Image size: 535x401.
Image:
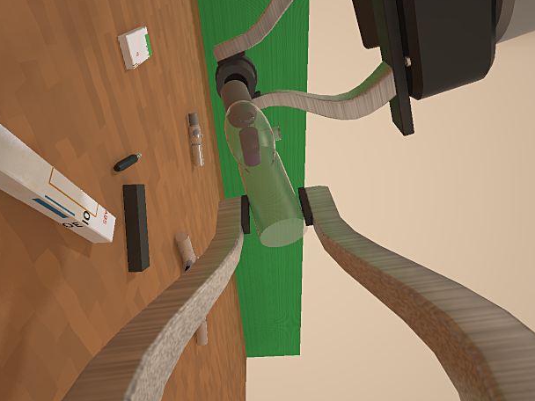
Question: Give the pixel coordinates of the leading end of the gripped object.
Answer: [233, 91]
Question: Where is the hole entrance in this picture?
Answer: [235, 86]
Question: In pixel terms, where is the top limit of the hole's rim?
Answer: [235, 73]
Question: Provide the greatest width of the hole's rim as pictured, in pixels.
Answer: 25
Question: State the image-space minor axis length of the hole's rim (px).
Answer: 24
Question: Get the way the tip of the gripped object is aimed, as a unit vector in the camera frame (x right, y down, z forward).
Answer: [-0.25, -0.75, 0.61]
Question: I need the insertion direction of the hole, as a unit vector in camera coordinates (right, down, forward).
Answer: [-0.05, -0.55, 0.83]
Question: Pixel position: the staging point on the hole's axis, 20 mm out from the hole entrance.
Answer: [235, 97]
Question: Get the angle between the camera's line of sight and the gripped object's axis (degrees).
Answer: 35
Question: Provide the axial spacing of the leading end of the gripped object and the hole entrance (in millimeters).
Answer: 29
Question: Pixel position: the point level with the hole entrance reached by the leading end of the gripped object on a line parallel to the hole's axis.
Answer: [235, 75]
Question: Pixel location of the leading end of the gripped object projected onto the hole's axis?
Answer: [234, 103]
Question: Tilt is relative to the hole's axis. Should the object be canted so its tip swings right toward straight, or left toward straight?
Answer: Right
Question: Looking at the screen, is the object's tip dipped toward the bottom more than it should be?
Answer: No
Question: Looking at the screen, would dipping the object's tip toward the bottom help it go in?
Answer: Yes
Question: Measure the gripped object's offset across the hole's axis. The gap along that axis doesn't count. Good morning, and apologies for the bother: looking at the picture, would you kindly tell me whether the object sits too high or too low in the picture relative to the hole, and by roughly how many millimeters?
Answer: Too high, by 5 mm
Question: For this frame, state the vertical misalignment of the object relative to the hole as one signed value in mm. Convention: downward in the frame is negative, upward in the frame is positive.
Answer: +5 mm
